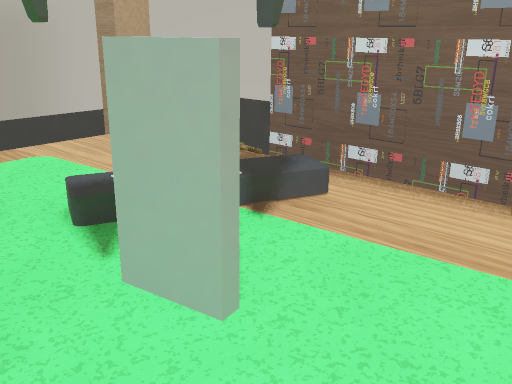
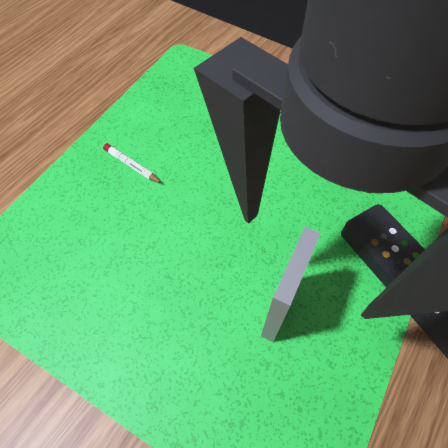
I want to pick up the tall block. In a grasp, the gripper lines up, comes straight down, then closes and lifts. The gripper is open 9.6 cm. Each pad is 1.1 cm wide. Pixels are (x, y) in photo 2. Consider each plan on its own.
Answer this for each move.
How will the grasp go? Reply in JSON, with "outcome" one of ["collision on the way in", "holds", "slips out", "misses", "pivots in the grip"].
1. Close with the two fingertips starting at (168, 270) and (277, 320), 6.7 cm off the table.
{"outcome": "collision on the way in"}
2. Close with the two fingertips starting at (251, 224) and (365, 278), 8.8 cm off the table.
{"outcome": "holds"}
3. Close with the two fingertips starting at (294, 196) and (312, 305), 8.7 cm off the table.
{"outcome": "slips out"}
